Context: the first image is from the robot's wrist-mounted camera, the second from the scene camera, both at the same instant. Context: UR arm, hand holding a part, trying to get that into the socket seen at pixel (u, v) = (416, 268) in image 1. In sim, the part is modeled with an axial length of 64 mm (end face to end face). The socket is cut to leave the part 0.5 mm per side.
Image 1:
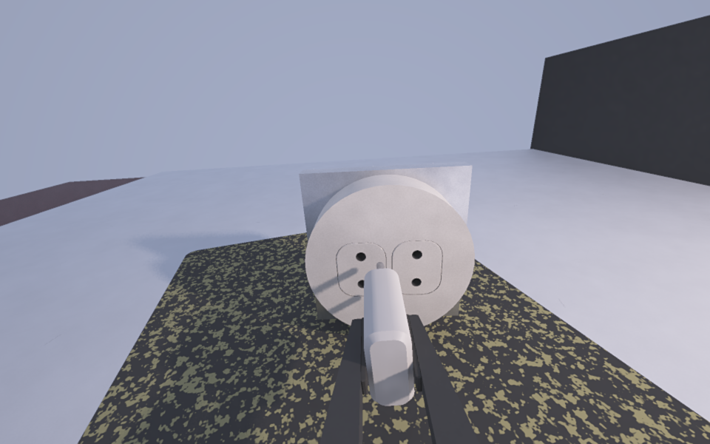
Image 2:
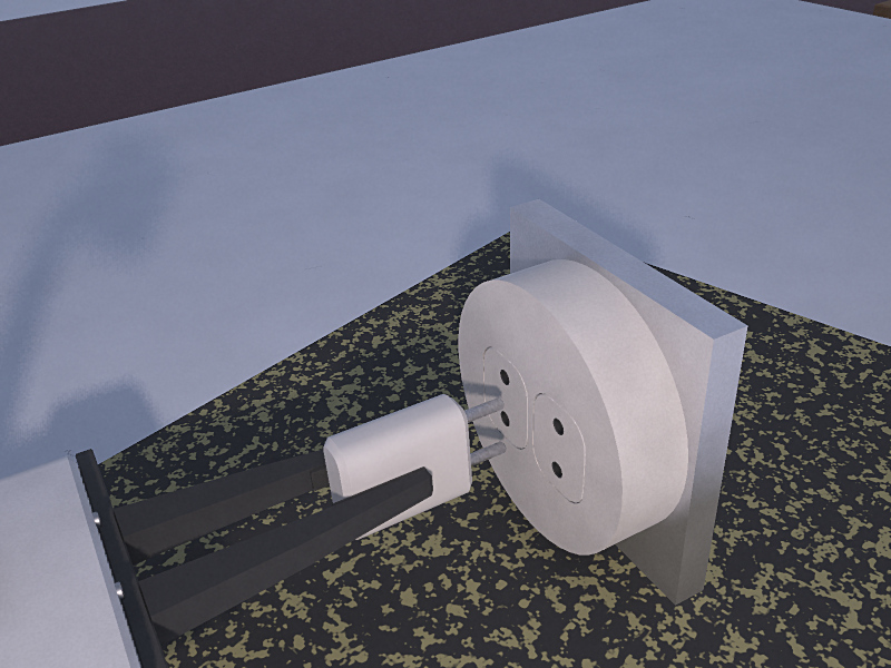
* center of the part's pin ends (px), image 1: [381, 279]
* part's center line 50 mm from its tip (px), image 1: [387, 346]
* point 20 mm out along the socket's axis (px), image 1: [423, 288]
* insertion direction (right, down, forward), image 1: [0.02, -0.37, 0.93]
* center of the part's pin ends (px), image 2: [502, 425]
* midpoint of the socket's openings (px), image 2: [557, 448]
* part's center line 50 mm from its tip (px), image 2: [374, 476]
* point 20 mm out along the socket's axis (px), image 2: [507, 470]
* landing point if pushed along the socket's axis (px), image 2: [522, 417]
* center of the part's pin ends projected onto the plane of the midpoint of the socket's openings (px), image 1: [380, 271]

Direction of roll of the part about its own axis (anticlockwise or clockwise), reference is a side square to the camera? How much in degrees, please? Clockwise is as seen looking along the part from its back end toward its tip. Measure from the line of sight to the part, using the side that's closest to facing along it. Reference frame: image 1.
0.0°

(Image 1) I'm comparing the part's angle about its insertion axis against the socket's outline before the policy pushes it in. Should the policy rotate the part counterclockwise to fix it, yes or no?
No.

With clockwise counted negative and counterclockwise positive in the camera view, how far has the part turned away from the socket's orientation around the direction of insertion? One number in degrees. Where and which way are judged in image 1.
+3.3°

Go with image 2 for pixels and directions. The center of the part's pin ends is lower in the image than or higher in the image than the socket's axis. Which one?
higher
